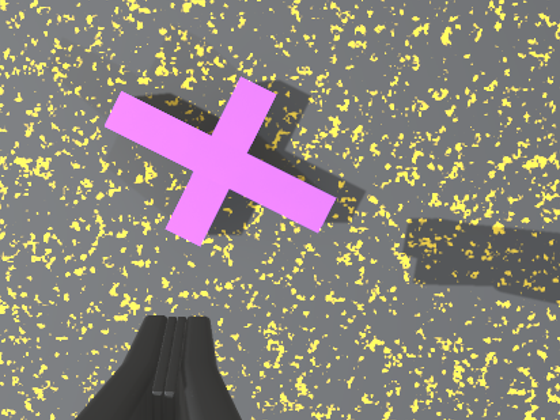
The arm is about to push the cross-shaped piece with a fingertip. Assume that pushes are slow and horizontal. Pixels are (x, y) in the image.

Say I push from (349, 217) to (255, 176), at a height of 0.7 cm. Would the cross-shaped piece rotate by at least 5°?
No
